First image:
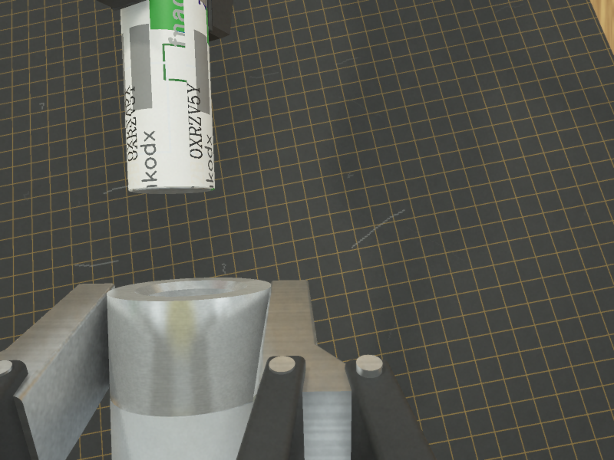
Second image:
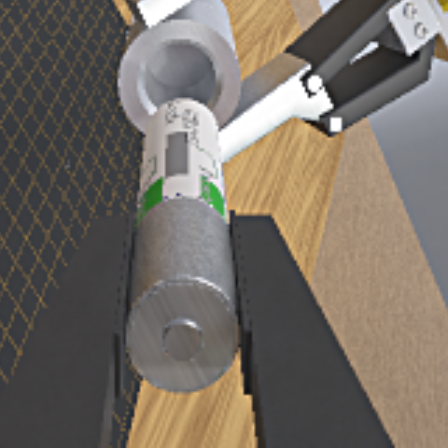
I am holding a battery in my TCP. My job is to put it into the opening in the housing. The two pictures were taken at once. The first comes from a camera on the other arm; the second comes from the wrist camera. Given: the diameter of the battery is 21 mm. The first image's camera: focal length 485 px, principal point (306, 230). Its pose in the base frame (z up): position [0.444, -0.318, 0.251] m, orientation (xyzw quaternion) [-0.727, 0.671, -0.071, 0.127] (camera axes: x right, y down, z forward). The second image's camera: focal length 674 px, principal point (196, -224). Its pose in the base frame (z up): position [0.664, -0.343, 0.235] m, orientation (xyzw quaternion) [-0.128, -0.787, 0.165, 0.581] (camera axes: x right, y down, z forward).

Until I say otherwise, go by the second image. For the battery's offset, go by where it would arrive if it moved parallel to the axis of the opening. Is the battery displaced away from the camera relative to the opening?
Yes

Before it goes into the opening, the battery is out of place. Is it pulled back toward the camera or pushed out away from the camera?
Pushed out

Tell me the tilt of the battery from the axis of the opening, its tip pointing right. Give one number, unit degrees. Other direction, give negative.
0

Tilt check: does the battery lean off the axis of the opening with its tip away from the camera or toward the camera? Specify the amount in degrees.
1° toward
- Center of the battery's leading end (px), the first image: (172, 191)
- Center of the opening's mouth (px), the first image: (192, 287)
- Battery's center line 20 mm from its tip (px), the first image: (169, 111)
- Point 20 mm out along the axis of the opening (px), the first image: (190, 207)
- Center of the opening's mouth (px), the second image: (179, 82)
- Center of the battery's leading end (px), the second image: (182, 135)
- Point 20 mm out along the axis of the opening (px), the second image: (179, 110)
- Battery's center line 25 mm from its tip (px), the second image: (182, 187)
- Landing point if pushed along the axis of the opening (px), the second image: (181, 98)
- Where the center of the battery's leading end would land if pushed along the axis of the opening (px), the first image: (175, 286)

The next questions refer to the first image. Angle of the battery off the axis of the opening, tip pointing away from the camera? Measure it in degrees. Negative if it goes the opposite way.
-1

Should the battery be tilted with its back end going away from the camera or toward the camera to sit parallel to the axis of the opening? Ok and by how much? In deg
1° toward
